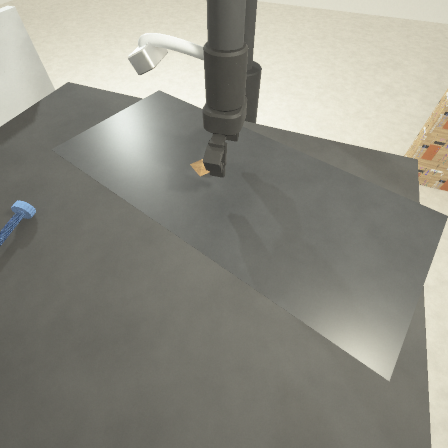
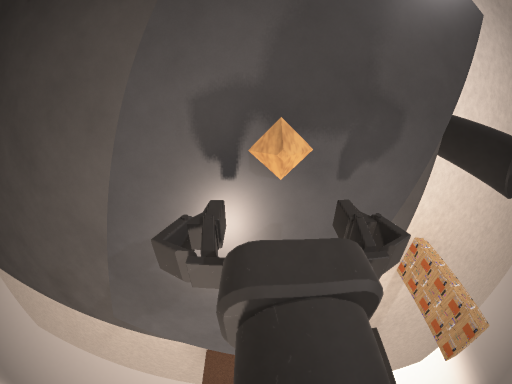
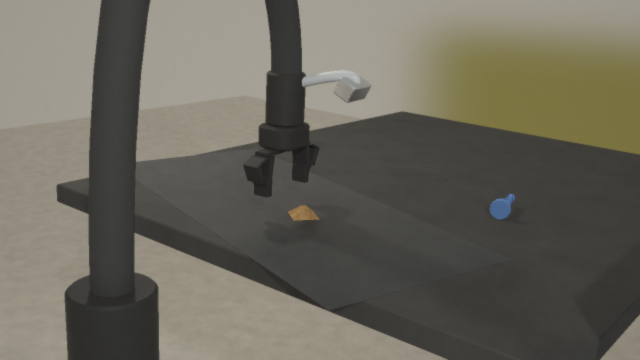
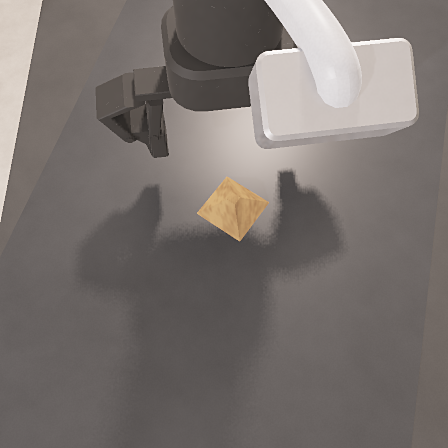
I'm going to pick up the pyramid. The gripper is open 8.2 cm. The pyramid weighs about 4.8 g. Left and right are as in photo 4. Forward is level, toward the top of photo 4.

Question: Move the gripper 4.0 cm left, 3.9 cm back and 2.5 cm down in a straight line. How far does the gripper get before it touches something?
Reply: About 5.1 cm
